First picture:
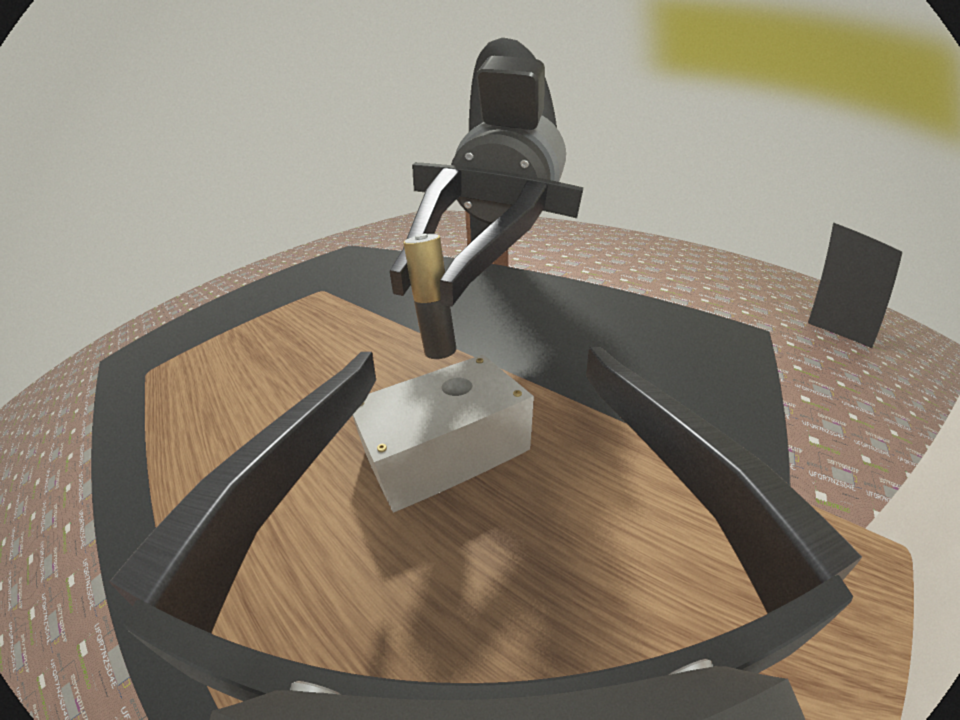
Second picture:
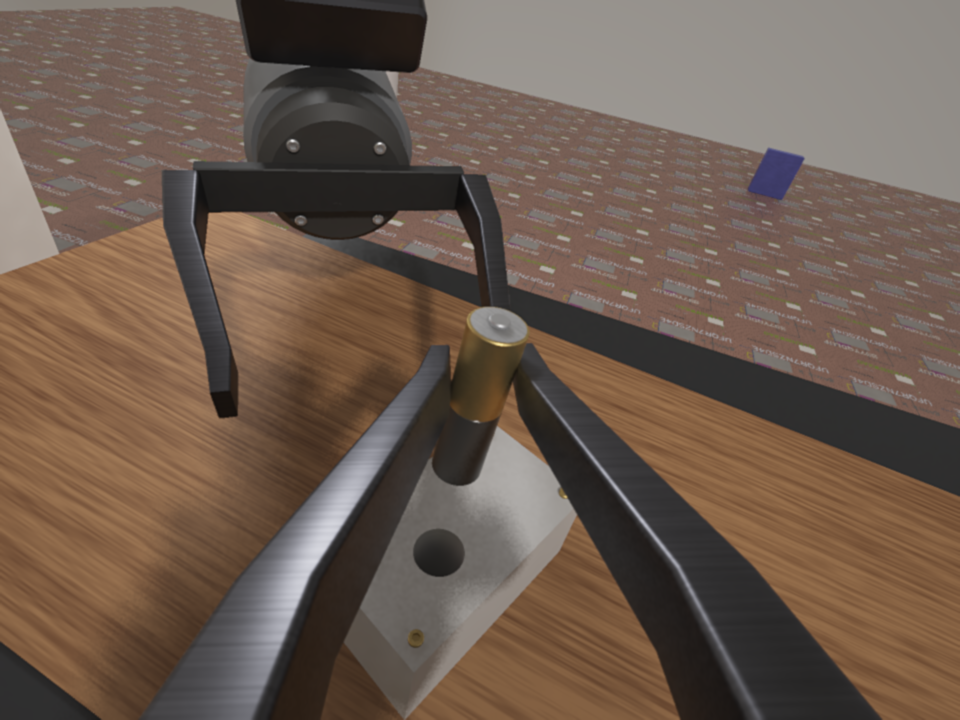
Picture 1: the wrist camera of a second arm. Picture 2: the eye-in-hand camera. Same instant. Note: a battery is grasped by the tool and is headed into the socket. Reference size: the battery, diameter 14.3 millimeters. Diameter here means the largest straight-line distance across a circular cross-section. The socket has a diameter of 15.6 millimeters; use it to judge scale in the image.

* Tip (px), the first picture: [440, 351]
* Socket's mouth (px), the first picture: [456, 386]
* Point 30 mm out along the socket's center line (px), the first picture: [451, 333]
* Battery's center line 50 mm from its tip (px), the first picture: [421, 238]
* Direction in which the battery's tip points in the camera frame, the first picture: [0.10, 0.85, 0.51]
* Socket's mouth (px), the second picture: [439, 551]
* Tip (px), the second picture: [456, 465]
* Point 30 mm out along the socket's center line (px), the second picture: [451, 491]
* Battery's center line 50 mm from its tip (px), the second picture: [498, 324]
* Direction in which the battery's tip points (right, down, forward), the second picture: [-0.22, 0.76, 0.62]
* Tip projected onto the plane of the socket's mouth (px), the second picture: [445, 519]
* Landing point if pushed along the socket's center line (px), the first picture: [446, 399]

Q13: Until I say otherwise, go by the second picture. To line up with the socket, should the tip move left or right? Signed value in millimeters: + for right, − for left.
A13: 0

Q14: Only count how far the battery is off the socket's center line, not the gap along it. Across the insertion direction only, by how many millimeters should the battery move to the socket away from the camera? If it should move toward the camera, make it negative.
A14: -11 mm

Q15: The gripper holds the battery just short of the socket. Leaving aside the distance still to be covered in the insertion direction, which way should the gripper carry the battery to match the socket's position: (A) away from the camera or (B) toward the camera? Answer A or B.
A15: B

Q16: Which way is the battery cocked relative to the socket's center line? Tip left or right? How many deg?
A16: Left, 3°

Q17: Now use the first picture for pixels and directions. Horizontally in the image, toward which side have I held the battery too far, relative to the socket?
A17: The left.

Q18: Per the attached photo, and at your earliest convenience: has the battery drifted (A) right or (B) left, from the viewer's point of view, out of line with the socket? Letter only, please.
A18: B
